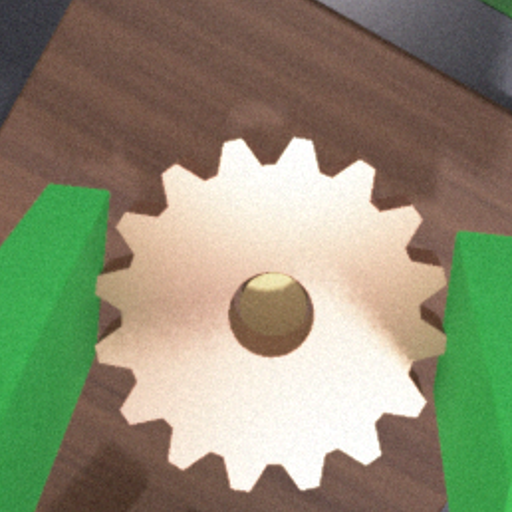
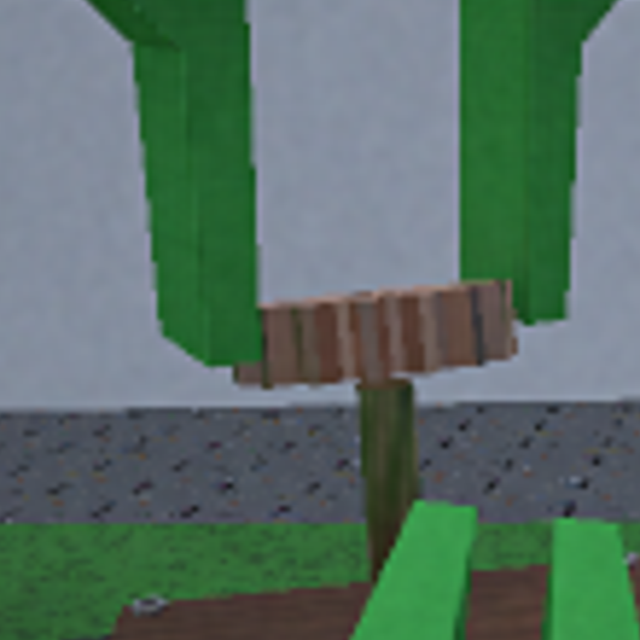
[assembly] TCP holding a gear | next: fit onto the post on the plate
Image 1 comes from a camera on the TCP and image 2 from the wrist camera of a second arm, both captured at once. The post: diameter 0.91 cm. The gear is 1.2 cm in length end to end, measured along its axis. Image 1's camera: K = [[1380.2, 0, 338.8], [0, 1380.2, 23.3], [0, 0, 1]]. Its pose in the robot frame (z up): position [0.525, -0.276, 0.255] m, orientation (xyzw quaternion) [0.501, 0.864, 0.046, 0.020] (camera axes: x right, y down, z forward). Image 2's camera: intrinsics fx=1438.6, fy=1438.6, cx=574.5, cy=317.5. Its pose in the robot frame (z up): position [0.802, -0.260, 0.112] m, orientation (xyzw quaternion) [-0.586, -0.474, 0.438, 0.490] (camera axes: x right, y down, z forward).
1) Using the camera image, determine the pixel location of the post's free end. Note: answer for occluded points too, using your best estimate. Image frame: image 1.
[273, 305]
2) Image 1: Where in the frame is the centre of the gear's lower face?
[273, 295]
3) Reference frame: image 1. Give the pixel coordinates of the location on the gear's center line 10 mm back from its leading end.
[271, 311]
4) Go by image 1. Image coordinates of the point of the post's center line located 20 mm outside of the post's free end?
[267, 356]
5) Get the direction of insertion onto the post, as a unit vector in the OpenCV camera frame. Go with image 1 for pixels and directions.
[-0.01, -0.10, 0.99]
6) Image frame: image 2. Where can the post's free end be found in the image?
[385, 383]
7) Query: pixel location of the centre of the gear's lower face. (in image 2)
[377, 367]
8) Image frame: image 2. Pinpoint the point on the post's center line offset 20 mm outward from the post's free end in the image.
[376, 257]
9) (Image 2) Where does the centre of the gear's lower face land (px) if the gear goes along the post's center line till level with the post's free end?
[378, 382]
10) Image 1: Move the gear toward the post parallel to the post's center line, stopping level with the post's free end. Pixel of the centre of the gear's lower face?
[274, 290]
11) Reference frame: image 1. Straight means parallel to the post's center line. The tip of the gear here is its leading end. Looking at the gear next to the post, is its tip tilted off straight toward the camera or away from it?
Its tip is tilted off away from the camera.
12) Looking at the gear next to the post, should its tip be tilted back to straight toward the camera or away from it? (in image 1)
Its tip should be tilted back toward the camera.
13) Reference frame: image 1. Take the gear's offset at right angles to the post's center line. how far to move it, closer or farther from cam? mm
farther, 2.1 mm
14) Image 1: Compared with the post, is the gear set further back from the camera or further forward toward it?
Further forward
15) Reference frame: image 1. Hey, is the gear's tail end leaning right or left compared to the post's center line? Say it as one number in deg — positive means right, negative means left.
0
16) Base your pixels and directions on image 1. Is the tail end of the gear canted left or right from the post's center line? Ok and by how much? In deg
0°
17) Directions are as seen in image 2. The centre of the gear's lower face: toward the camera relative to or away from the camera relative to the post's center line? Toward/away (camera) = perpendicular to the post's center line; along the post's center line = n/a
Away
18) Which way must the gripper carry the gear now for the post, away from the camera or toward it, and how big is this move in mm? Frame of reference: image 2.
Toward the camera, 1.9 mm.
